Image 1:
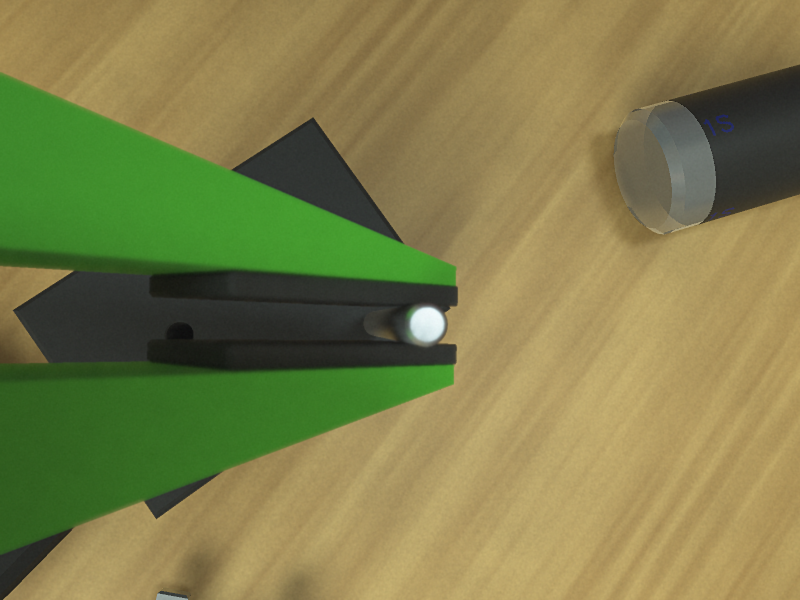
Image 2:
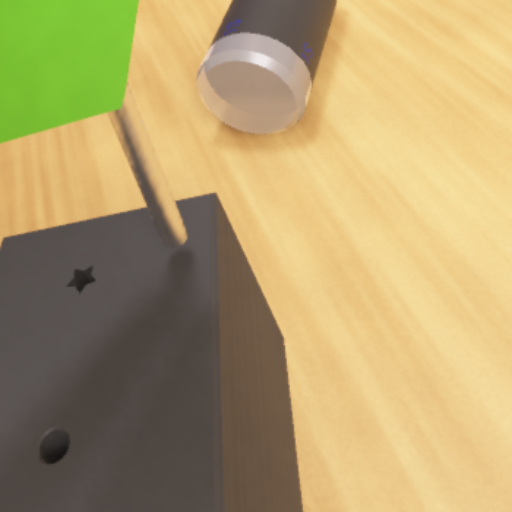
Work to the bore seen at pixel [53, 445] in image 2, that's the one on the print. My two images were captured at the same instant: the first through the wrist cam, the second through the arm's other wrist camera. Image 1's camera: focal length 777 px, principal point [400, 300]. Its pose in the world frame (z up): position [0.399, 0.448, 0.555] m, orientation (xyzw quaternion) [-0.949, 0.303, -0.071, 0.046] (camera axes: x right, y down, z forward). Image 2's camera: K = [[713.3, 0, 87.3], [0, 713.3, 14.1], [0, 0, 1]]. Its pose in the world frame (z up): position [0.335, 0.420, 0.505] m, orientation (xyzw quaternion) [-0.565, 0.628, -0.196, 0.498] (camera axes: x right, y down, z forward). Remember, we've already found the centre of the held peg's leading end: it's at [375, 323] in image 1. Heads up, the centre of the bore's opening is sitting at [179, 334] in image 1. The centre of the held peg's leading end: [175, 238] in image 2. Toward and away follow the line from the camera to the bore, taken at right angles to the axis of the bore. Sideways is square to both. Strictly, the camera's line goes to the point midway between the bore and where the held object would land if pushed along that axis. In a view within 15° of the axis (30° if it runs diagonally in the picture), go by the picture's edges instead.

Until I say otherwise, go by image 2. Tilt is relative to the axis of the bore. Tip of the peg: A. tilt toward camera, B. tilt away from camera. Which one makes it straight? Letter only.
A
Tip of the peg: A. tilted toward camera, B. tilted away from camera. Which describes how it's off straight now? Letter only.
B
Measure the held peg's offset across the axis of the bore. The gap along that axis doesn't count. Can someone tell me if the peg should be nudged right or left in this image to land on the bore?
It should be nudged left.
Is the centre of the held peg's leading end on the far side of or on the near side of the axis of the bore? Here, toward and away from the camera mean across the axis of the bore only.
Far side
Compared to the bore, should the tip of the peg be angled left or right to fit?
Right.
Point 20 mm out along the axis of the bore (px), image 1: [156, 323]
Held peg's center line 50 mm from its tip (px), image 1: [415, 324]
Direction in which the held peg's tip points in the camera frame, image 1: [-0.12, 0.03, 0.99]
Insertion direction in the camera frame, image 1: [-0.11, 0.13, 0.99]
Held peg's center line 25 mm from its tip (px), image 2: [128, 125]
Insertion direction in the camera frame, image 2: [0.40, 0.81, 0.43]
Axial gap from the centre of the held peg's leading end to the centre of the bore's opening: 3.9 mm
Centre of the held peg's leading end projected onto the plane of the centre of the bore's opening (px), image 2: [183, 254]
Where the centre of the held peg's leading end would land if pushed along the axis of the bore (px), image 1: [374, 325]
